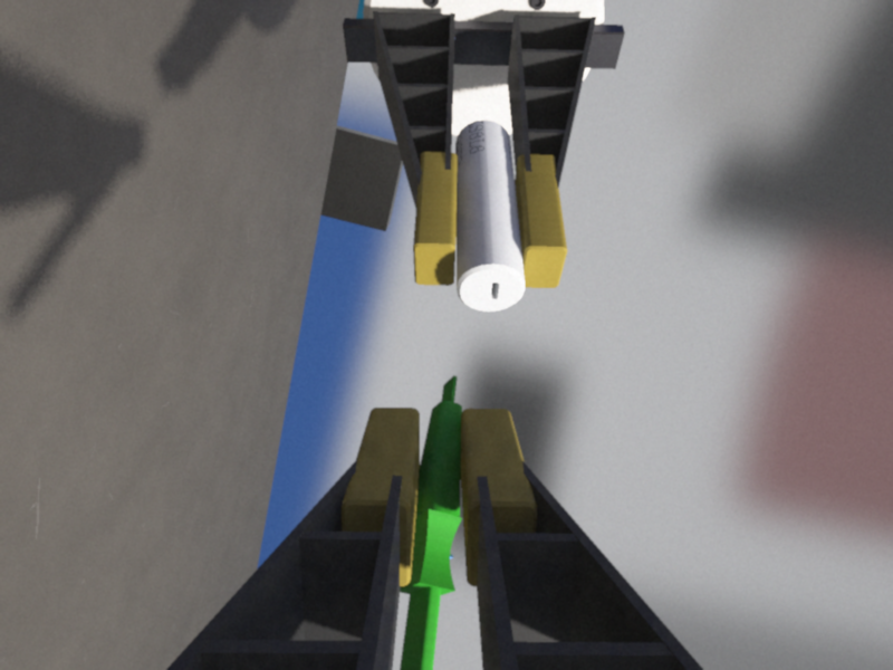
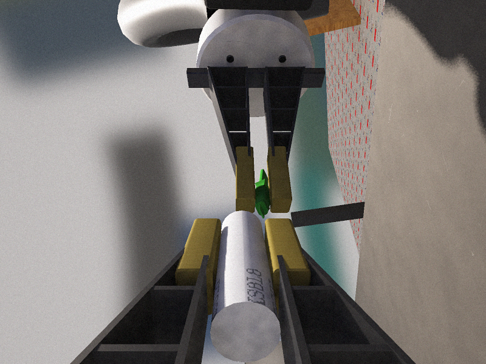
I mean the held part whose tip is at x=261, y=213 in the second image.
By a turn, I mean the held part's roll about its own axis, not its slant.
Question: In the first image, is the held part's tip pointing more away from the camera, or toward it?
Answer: away
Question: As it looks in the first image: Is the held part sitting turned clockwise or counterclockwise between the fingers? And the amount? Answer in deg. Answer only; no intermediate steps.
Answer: 26 deg clockwise
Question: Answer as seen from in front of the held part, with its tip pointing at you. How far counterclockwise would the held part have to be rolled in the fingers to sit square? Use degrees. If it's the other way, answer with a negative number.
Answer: -26
